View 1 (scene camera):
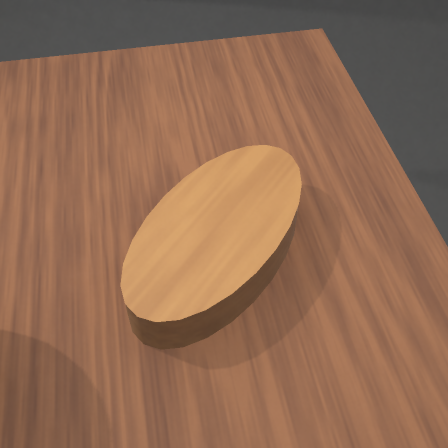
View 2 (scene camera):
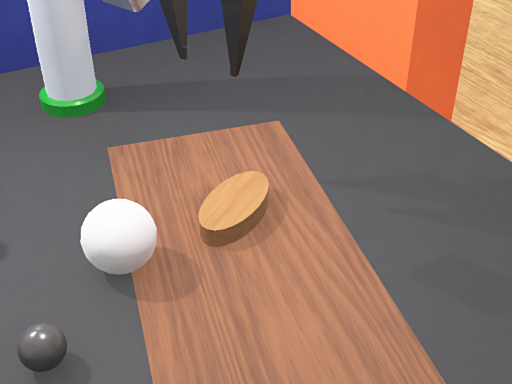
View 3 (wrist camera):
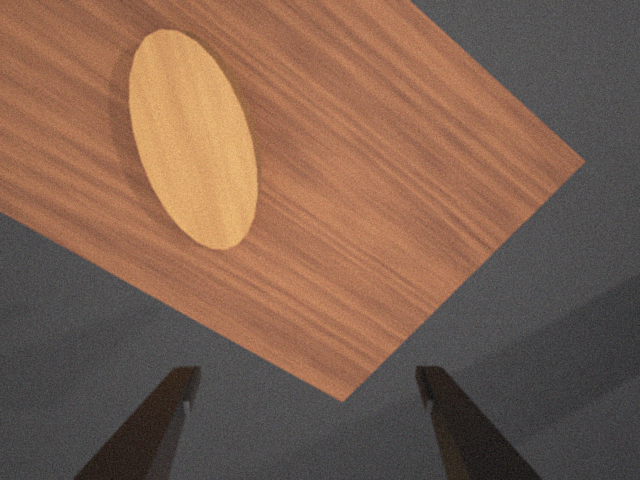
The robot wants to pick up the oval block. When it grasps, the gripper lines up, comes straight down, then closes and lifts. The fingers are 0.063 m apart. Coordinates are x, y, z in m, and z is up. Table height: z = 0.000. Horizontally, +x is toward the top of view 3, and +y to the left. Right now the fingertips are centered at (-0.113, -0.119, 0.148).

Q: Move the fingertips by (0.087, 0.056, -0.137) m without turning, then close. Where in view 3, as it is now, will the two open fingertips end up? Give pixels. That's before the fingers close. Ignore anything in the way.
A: (129, 40) and (258, 42)

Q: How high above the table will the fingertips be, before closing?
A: 0.011 m

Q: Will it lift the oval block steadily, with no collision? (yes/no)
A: no

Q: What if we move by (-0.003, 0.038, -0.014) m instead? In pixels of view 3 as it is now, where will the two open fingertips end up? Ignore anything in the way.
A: (94, 350) and (290, 349)

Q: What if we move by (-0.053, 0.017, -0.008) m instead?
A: (174, 470) and (349, 469)
